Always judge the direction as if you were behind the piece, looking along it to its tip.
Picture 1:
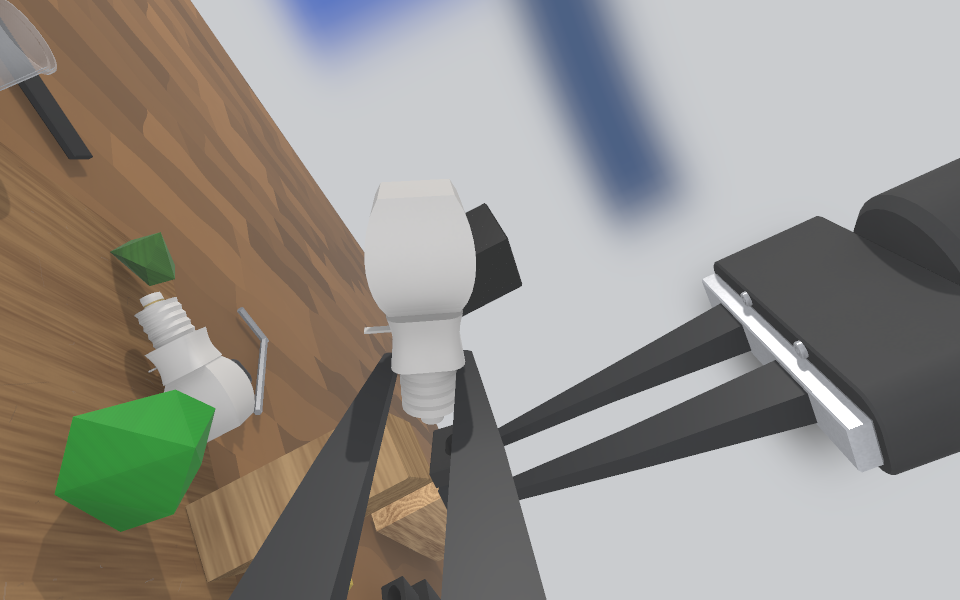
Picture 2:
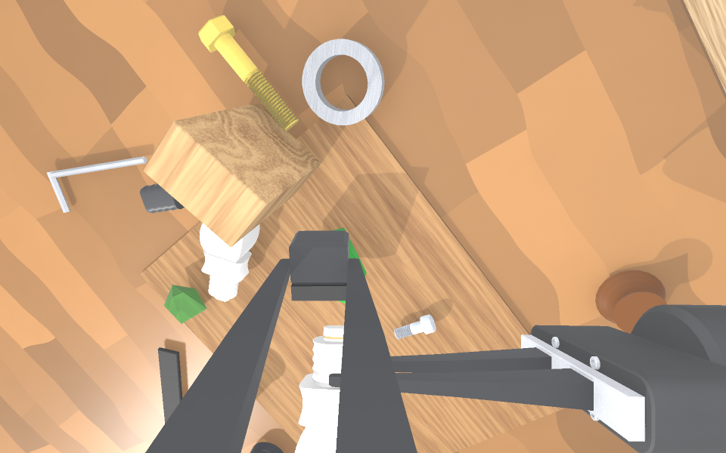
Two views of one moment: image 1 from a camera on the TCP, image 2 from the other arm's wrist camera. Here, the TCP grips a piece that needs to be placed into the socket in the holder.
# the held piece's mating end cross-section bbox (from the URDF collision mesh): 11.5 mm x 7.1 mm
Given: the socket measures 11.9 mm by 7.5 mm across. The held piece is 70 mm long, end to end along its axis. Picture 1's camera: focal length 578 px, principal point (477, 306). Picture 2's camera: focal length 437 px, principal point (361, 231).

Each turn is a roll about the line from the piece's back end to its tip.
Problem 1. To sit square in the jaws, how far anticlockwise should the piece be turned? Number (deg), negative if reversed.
-6.1
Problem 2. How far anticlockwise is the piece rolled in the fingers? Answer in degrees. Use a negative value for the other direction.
6.1
